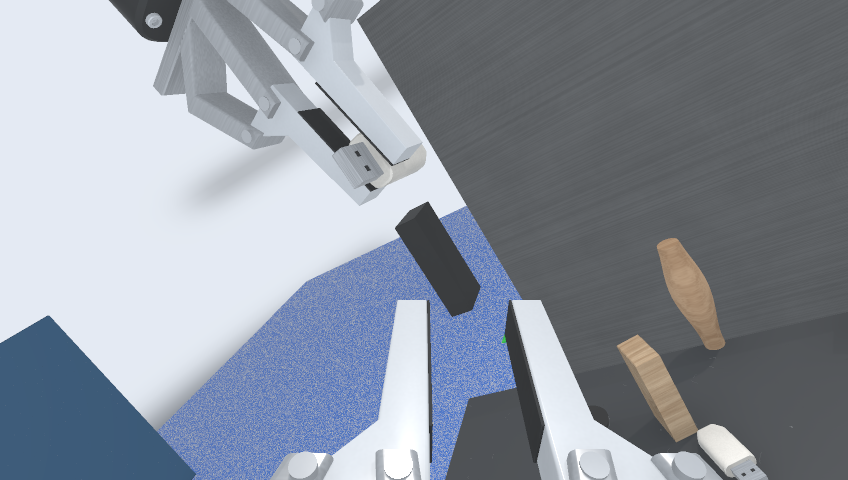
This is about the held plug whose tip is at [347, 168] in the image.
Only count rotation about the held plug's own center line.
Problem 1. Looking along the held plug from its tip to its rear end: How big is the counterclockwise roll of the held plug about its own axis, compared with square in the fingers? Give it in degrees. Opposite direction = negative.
-9.6
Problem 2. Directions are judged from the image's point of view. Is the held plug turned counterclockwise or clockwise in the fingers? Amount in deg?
Clockwise, 9.6°
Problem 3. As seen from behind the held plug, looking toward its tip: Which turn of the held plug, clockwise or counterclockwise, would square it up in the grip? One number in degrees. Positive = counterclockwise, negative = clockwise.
-9.6
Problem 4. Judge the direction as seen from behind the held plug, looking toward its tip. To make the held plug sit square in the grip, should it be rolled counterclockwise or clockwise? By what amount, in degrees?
Clockwise, 9.6°
